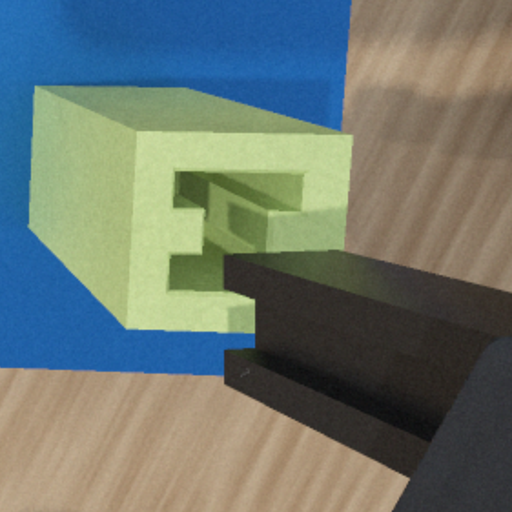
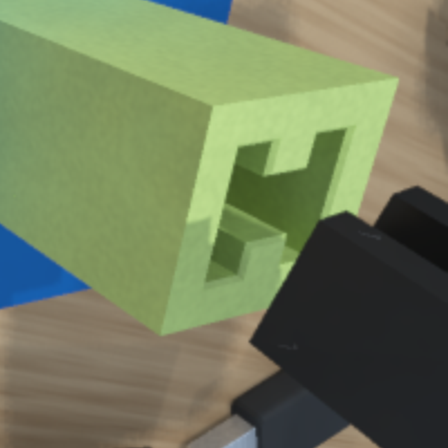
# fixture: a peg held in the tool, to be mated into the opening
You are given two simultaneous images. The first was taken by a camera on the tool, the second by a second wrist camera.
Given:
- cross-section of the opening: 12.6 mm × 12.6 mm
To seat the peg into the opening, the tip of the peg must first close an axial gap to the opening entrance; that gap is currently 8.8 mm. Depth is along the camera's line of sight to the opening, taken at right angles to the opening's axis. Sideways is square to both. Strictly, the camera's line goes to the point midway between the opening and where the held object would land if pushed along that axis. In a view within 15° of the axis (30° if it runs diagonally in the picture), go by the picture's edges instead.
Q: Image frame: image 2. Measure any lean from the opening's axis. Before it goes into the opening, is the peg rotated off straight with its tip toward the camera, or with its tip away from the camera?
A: It's rotated with its tip toward the camera.

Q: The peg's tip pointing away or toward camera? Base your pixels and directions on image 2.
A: toward

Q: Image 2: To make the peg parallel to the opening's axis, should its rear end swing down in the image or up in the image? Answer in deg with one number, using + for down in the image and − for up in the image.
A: -8

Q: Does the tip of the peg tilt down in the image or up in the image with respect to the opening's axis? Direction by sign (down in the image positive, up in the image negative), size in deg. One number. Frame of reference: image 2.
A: -8

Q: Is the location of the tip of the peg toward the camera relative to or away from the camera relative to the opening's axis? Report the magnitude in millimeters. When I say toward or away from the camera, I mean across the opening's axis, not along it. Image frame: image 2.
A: Toward, 4.6 mm

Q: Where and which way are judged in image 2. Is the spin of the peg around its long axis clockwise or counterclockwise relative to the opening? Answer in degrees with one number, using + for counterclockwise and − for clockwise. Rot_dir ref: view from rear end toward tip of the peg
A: 0

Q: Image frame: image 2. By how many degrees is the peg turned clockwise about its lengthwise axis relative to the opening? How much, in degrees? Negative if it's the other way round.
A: 0
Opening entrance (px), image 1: (237, 234)
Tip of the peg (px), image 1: (281, 316)
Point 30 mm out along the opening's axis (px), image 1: (475, 370)
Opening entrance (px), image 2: (279, 207)
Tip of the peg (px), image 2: (331, 264)
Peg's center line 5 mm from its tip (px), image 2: (395, 308)
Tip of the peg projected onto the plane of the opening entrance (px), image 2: (235, 214)
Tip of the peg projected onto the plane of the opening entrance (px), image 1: (232, 282)
